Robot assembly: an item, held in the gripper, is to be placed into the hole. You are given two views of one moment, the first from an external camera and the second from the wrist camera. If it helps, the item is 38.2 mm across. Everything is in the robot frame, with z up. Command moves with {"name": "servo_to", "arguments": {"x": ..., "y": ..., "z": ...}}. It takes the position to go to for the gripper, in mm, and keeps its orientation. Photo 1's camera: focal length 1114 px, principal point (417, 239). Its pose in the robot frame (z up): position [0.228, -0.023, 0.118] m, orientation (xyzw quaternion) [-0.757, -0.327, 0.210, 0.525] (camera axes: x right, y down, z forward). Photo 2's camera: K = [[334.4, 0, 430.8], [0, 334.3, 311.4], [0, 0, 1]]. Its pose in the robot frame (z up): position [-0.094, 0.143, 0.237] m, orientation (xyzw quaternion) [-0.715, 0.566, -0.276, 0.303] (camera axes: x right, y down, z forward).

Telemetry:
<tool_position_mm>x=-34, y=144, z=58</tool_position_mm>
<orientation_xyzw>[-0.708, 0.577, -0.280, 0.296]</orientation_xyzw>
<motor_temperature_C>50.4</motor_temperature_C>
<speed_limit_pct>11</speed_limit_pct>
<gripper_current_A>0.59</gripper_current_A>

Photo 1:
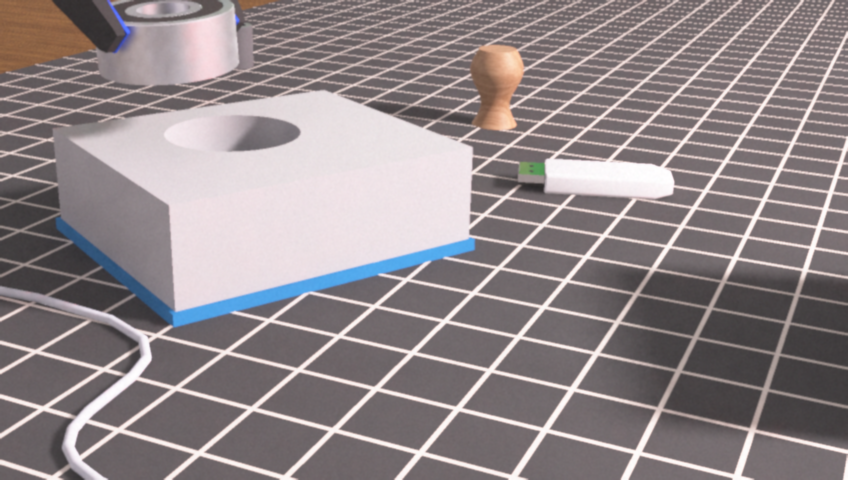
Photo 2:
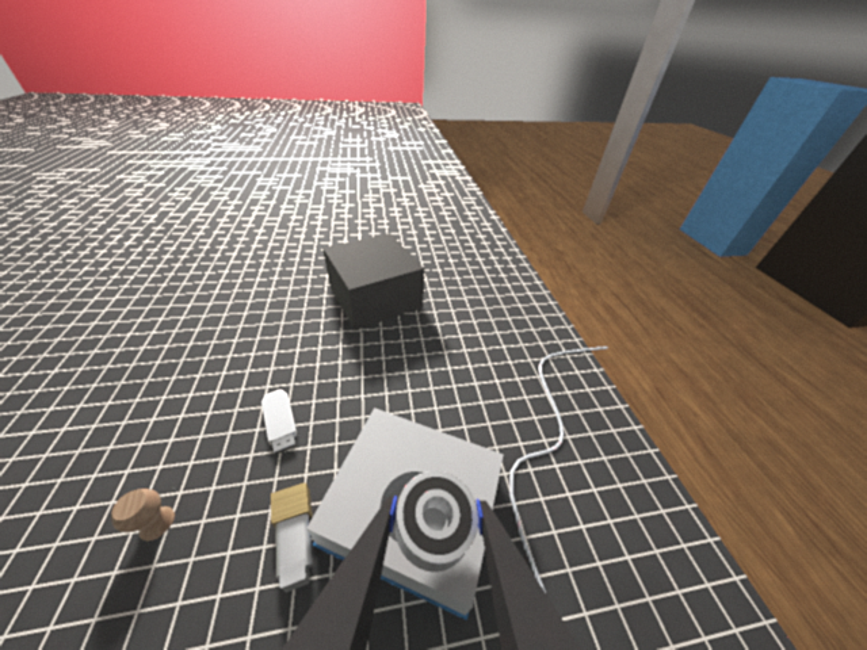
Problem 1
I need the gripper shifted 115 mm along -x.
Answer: {"name": "servo_to", "arguments": {"x": -149, "y": 144, "z": 58}}

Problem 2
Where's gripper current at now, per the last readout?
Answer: 0.59 A

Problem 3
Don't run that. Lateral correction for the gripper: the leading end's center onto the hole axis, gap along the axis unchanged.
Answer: {"name": "servo_to", "arguments": {"x": -22, "y": 156, "z": 58}}
